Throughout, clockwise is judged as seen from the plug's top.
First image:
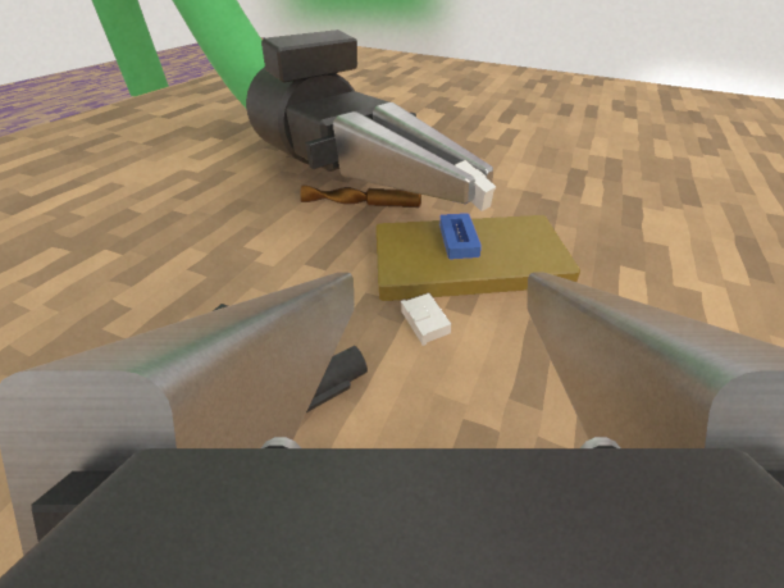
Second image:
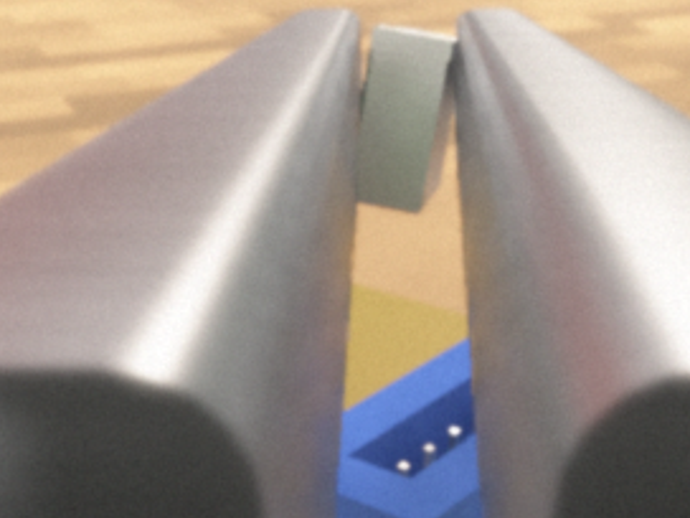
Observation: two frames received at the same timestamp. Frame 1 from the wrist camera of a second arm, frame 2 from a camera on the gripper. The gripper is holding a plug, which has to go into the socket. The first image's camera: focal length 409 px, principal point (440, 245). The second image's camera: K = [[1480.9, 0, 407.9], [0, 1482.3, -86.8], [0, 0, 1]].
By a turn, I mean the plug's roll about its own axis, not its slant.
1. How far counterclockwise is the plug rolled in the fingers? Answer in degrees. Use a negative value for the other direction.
-6
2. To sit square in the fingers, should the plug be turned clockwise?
no
